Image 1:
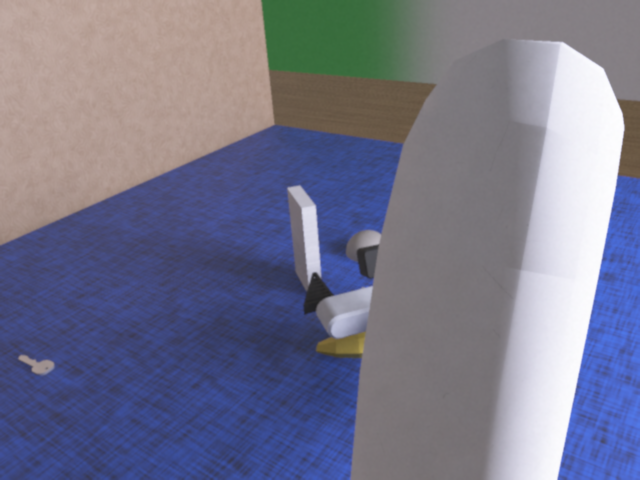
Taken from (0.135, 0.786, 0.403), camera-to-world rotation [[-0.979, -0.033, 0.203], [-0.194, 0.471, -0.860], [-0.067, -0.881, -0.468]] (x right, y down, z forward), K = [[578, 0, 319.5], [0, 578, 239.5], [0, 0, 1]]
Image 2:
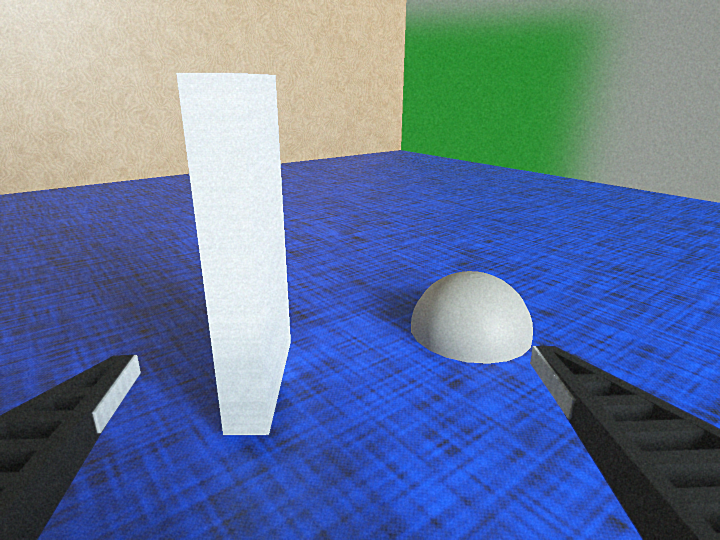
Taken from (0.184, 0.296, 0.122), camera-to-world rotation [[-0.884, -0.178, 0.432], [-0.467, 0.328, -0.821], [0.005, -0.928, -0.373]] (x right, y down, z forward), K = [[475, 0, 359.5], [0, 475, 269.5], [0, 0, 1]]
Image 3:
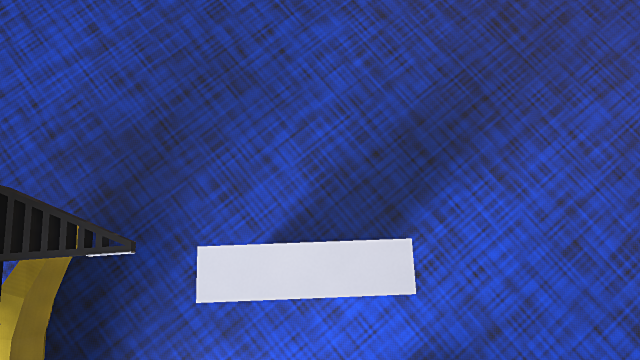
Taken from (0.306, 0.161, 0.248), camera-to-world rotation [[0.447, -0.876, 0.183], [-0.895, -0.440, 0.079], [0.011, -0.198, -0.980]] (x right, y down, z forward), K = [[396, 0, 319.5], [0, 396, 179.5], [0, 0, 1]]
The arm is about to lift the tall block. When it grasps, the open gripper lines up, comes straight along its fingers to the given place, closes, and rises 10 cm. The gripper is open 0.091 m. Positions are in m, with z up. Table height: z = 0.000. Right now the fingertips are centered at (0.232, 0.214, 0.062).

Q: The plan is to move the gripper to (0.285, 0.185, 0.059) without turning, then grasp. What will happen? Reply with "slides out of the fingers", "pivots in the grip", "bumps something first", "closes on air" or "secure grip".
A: secure grip

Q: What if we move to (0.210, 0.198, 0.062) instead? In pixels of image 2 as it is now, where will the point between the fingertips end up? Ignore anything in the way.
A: (452, 349)
